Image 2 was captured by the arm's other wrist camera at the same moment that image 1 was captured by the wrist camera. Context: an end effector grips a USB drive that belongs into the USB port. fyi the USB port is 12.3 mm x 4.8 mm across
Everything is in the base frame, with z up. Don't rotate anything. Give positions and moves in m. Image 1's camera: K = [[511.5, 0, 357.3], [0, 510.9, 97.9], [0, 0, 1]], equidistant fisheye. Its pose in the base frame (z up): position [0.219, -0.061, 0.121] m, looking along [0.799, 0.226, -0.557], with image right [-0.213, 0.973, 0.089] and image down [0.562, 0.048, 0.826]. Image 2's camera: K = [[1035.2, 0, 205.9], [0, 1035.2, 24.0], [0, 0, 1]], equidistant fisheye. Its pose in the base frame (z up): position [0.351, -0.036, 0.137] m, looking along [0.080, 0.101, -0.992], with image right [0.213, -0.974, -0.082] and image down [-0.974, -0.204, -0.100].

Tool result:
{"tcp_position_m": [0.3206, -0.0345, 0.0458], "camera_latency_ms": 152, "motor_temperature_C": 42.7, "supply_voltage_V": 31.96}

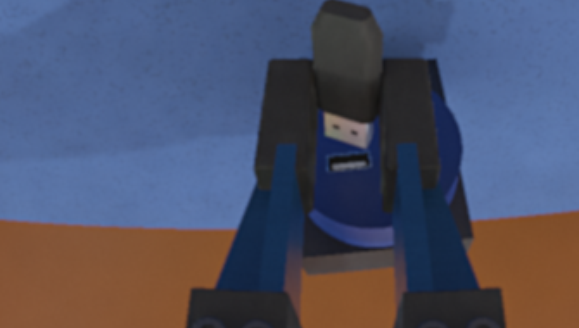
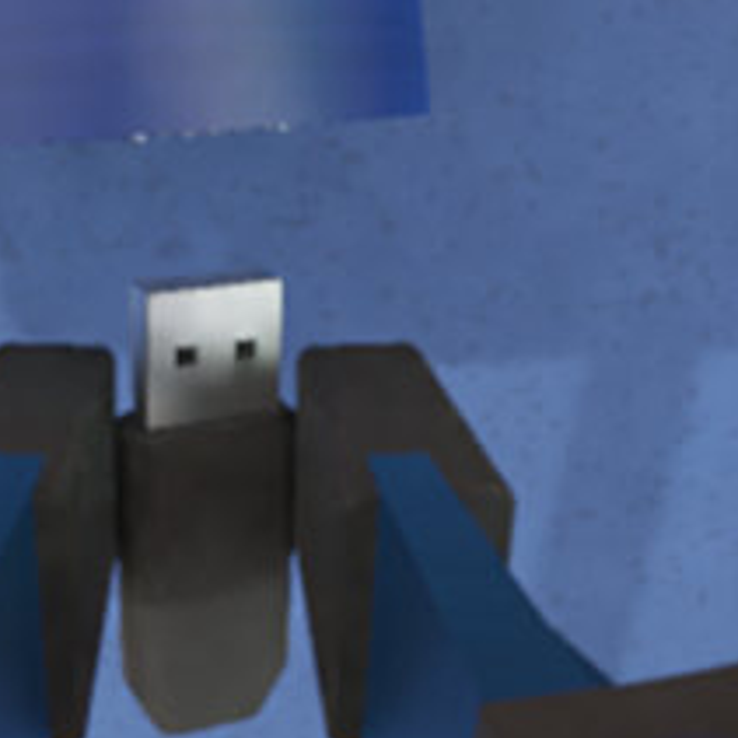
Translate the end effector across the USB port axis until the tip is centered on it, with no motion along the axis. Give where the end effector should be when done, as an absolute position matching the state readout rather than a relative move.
[0.3210, -0.0357, 0.0474]
